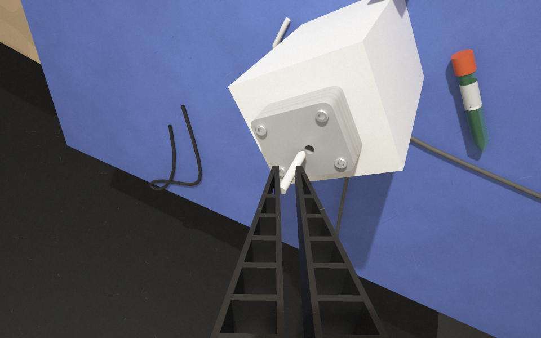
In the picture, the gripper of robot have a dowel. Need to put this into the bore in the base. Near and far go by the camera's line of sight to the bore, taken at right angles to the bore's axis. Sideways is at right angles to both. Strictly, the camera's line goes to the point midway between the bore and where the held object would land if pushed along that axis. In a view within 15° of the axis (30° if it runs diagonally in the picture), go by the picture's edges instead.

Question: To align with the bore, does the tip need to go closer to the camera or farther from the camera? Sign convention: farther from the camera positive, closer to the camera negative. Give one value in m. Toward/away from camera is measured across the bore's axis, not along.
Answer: -0.003
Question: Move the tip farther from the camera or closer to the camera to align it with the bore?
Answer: closer
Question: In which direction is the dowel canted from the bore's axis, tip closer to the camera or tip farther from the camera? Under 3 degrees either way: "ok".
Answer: closer
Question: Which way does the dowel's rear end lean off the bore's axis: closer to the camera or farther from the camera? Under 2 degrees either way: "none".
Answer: farther
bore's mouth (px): (309, 149)
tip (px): (303, 151)
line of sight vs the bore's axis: 38 degrees
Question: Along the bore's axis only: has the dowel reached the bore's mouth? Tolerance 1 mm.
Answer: yes
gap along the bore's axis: 0.000 m
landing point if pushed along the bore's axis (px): (303, 151)
